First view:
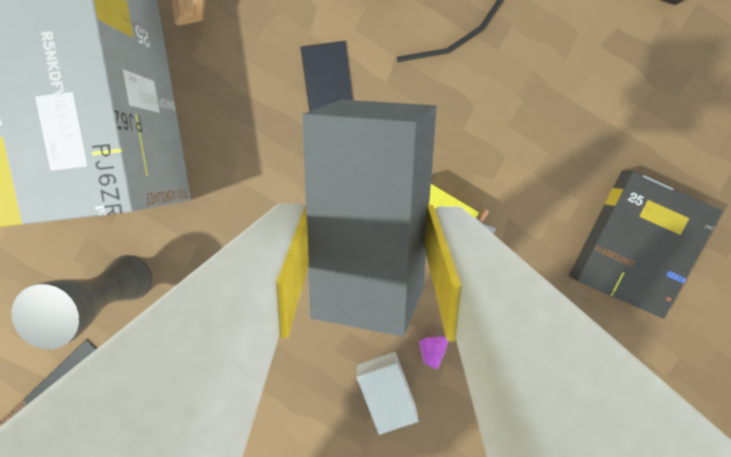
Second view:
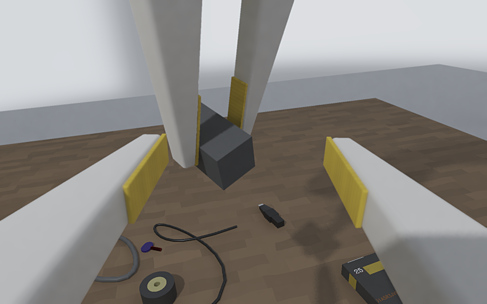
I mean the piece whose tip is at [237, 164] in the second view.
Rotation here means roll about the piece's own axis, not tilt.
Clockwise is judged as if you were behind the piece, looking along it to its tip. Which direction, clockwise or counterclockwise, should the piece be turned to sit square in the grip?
Counterclockwise
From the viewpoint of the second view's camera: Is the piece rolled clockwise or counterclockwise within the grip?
Counterclockwise
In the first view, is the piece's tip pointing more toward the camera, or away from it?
Away
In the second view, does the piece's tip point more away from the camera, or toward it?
Toward
